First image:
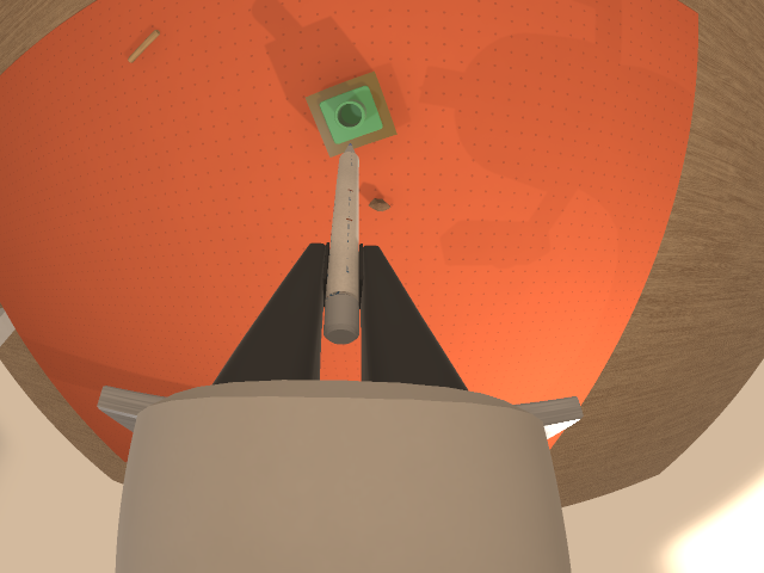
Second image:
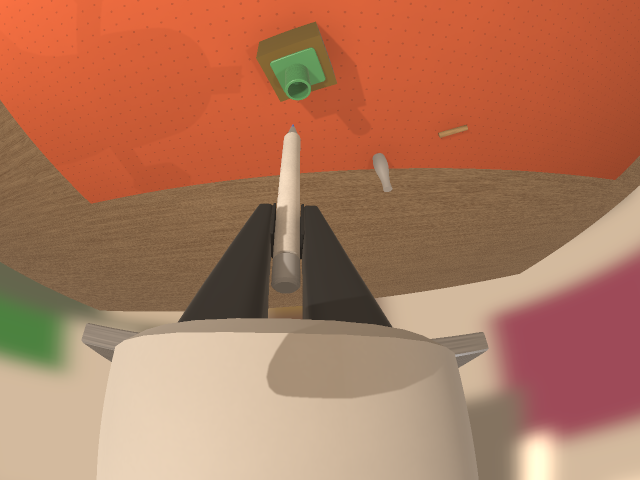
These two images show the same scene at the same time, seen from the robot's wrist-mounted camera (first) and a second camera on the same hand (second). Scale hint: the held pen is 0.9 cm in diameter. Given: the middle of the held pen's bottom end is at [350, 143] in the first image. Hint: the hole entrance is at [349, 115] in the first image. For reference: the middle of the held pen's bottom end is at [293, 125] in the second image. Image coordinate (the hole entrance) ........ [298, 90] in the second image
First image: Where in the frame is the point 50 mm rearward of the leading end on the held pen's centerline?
[346, 197]
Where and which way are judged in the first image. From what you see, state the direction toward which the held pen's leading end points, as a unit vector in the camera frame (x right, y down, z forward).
[-0.05, -0.75, 0.66]
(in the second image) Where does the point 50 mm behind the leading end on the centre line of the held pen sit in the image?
[290, 170]
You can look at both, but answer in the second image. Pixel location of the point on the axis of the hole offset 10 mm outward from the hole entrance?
[298, 97]
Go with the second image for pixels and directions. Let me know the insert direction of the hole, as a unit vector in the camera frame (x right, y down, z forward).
[-0.10, -0.89, 0.44]
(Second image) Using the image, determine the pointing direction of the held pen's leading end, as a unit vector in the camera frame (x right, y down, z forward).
[-0.05, -0.75, 0.66]
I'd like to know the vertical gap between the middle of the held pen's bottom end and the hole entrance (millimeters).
56 mm
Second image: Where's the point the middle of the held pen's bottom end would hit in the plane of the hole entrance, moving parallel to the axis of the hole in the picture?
[290, 79]
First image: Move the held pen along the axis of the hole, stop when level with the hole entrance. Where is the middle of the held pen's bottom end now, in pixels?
[357, 130]
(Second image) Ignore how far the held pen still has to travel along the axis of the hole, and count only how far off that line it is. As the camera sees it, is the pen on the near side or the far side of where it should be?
the near side
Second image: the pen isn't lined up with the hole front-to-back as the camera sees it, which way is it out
forward, toward the camera
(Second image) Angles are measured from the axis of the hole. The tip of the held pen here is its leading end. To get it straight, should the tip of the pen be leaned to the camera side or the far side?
Lean it 15° to the camera side.
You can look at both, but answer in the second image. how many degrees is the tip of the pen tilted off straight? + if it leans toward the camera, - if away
-15°
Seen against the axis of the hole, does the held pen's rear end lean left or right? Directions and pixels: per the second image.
Left
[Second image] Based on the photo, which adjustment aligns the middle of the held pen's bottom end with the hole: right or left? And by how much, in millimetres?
Right, 5 mm
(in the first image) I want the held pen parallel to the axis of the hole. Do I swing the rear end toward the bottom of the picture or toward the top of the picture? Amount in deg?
Up, 15°
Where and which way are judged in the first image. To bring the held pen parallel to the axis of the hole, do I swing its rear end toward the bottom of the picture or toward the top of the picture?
Up
